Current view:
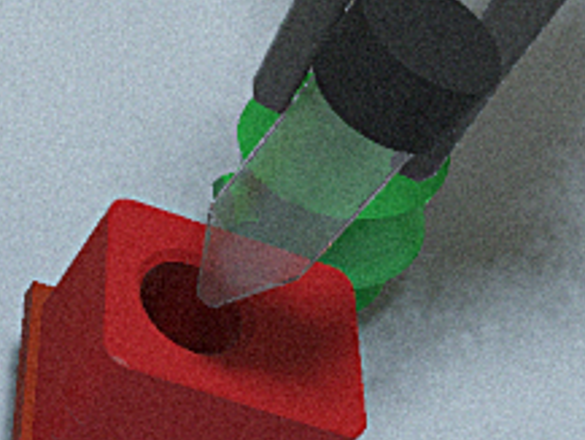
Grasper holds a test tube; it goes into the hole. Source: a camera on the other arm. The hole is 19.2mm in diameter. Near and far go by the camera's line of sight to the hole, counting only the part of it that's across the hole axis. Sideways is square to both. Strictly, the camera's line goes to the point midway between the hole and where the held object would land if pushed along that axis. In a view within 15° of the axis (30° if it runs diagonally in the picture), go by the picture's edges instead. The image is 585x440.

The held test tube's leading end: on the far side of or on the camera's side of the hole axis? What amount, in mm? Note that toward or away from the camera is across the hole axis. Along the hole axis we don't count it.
6 mm to the camera's side
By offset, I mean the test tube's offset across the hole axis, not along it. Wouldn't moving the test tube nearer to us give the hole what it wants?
No
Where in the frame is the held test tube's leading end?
(208, 295)
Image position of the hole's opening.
(196, 301)
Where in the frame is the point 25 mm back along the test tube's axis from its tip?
(289, 200)
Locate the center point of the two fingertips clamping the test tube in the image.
(336, 139)
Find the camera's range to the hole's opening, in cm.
26.4 cm
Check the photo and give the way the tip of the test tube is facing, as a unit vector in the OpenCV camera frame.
[-0.36, 0.57, 0.74]
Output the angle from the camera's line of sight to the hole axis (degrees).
47.5
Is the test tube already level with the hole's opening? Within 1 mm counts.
No
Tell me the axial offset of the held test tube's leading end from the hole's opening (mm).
8
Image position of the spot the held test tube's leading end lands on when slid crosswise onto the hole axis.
(218, 273)
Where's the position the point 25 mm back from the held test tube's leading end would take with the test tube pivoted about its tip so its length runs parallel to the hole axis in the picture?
(287, 198)
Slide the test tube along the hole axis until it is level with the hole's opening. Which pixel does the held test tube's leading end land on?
(185, 324)
